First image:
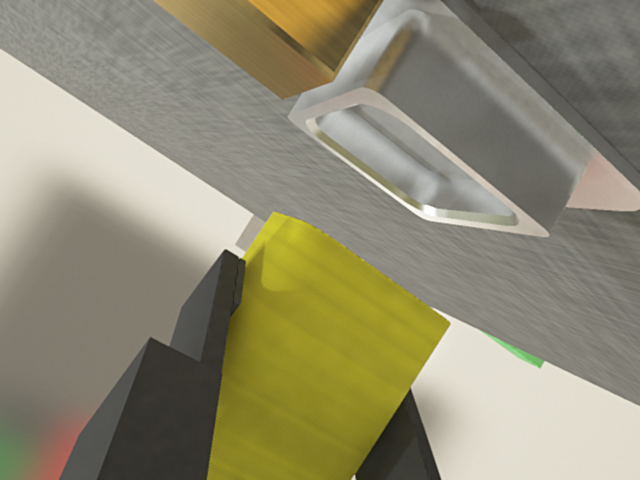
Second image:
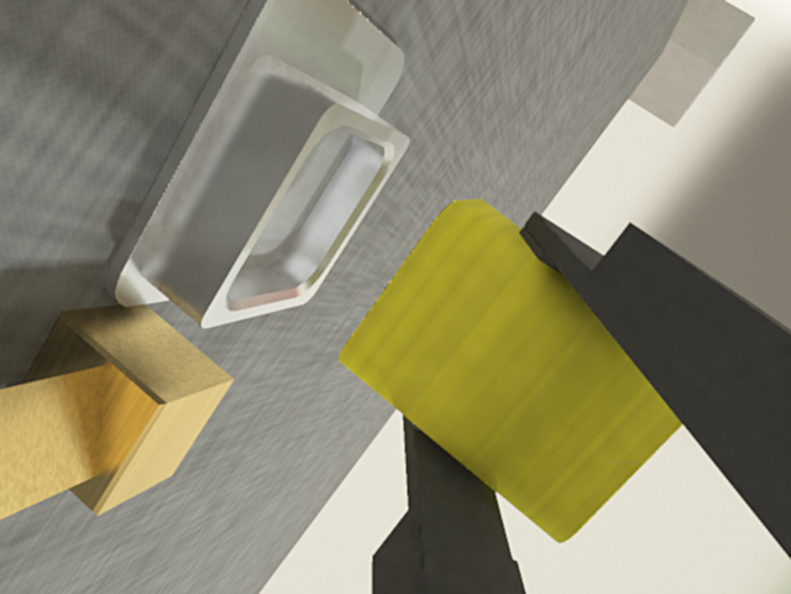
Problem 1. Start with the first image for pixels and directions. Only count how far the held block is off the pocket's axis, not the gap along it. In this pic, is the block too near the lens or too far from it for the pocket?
Too far
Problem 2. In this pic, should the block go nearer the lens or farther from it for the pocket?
Nearer
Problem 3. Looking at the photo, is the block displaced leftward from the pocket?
No
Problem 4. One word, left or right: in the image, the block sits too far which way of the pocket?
right
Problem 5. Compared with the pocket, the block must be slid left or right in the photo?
Left
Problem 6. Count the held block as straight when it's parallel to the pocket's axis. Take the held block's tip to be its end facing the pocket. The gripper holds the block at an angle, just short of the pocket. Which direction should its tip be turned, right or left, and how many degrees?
Left, 3 degrees
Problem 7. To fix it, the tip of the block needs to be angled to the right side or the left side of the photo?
It needs to be angled to the left side.
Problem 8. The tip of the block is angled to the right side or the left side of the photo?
It is angled to the right side.
